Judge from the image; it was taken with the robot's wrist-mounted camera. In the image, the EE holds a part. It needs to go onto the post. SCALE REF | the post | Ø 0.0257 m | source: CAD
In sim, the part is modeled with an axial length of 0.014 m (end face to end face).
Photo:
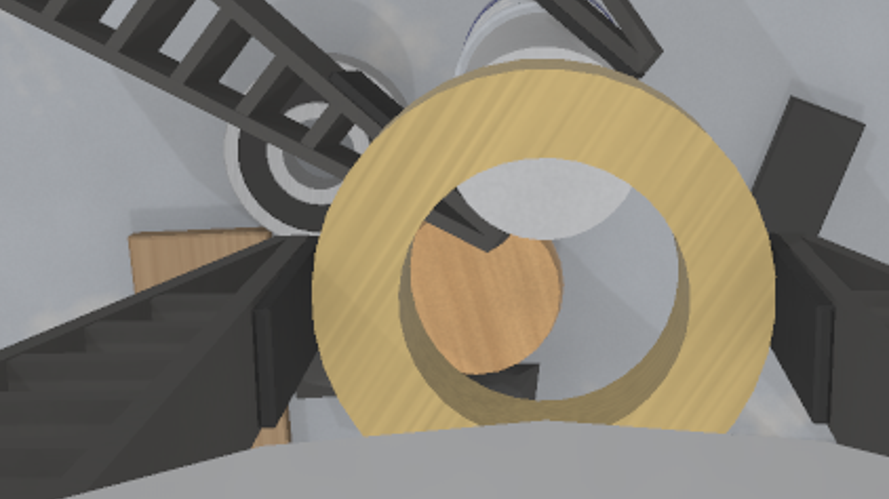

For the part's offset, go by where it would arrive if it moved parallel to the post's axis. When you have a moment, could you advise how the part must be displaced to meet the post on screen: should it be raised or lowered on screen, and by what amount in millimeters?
Raised, 8.7 mm
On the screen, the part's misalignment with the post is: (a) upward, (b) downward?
(b) downward
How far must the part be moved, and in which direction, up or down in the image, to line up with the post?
8.7 mm up
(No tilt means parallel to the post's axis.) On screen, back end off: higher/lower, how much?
Higher, 3°
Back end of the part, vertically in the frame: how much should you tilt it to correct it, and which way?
3°, down
